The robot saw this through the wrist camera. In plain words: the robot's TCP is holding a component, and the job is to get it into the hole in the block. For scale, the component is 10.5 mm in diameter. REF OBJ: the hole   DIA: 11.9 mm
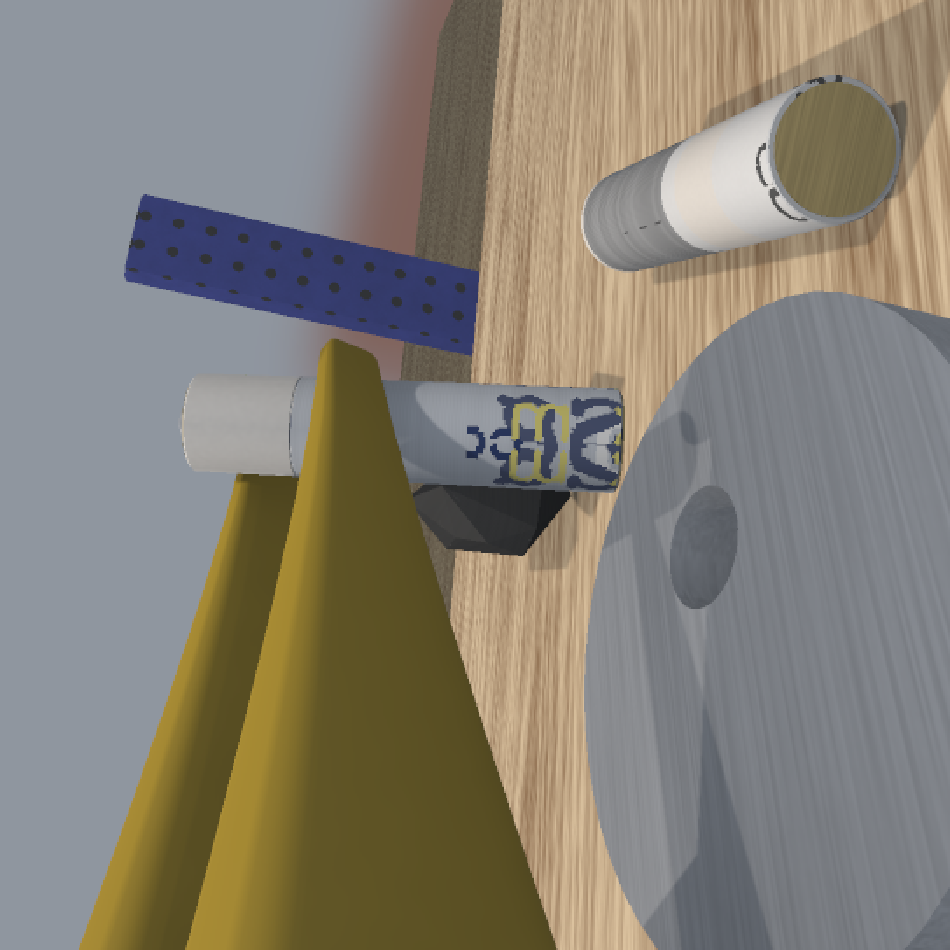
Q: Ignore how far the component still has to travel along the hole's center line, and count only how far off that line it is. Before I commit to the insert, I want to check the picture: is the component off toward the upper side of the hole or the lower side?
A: It's off toward the upper side in the picture.
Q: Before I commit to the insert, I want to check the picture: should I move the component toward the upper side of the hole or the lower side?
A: Move it toward the lower side in the picture.
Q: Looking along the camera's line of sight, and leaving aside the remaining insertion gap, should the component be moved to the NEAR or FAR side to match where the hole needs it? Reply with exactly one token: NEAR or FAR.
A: NEAR
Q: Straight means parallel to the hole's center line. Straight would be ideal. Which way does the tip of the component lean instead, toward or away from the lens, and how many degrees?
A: Toward the lens, 18.2°
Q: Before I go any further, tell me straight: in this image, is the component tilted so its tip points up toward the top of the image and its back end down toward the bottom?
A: Yes
